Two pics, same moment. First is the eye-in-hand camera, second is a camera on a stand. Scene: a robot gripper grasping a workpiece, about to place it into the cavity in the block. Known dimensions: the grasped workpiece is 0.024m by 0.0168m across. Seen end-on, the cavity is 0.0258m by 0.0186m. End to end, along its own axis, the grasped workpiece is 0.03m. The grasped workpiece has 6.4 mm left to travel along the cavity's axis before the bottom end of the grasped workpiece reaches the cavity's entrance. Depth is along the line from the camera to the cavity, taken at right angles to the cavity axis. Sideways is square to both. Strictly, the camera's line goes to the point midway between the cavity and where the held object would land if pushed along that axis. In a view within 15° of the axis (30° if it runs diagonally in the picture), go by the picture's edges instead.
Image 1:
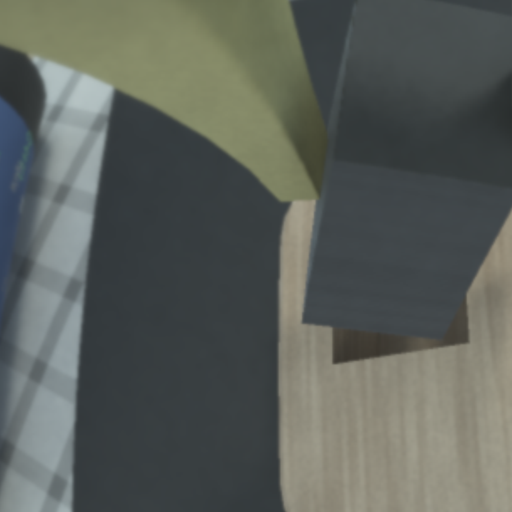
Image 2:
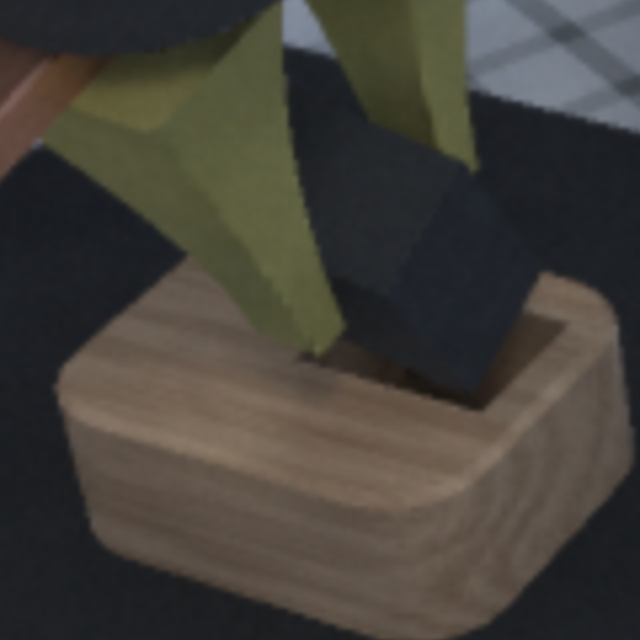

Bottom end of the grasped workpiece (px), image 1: [377, 247]
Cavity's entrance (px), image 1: [395, 261]
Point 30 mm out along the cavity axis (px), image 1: [290, 151]
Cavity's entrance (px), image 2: [433, 341]
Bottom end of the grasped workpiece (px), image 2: [420, 295]
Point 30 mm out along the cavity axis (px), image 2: [394, 121]
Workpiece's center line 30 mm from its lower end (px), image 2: [331, 188]
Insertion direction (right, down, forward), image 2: [0.04, 0.79, 0.61]
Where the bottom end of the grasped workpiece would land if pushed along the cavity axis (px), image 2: [428, 340]
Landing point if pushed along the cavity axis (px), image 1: [395, 265]
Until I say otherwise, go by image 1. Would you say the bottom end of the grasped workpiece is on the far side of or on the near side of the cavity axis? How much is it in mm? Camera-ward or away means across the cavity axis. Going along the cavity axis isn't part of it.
Near side, 1 mm
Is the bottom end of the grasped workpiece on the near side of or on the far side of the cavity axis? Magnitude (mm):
Near side, 1 mm
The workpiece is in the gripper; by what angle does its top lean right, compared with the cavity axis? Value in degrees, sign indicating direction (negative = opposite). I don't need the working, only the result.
30
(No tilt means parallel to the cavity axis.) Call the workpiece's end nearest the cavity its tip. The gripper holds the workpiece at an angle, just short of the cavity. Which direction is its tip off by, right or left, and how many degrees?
Left, 30 degrees
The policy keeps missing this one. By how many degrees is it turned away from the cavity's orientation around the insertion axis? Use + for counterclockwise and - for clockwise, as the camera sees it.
-4°
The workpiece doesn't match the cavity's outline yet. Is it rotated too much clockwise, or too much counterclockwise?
It's rotated too much clockwise.
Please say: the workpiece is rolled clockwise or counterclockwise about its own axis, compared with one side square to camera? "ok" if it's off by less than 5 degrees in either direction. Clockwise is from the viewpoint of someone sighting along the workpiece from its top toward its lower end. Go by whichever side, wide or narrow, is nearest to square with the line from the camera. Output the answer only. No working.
Counterclockwise
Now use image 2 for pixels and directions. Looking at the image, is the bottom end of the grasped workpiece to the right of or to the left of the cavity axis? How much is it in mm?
Left, 1 mm
